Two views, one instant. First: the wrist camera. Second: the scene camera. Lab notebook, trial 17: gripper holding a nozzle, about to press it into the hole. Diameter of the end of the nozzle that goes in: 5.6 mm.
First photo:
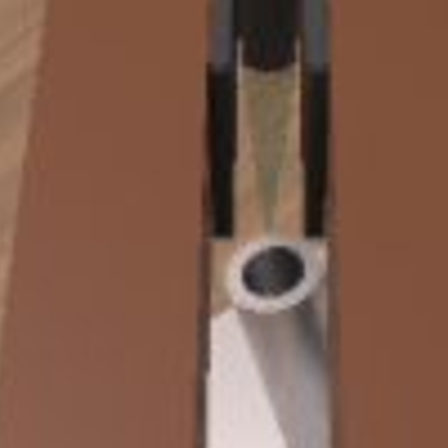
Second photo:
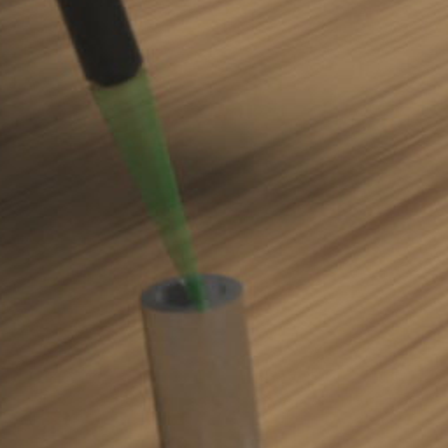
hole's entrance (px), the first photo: x=273, y=272
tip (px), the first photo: x=268, y=228
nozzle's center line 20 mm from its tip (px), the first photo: x=268, y=102
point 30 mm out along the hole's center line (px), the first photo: x=210, y=83
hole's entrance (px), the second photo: x=191, y=293
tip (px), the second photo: x=202, y=311
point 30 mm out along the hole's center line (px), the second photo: x=154, y=13
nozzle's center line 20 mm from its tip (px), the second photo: x=138, y=134
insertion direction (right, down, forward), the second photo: [0.03, 0.90, 0.43]
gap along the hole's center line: 0.3 mm
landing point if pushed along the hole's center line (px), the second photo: x=203, y=313
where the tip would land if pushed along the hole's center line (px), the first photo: x=269, y=229
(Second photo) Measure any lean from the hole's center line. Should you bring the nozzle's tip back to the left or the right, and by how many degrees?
The left, 11°
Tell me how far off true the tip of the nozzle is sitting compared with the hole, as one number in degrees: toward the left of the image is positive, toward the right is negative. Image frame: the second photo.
-11°
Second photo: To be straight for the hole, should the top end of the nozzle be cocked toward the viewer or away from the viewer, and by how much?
Away from the viewer, 2°
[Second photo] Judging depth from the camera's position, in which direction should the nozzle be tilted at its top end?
Away from the camera's position
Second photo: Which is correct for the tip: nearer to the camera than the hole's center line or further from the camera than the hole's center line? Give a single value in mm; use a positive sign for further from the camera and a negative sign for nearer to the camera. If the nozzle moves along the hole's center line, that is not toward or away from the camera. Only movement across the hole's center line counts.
-6.0
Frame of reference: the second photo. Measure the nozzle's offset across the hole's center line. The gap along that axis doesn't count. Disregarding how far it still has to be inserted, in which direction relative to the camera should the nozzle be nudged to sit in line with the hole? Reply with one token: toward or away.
away
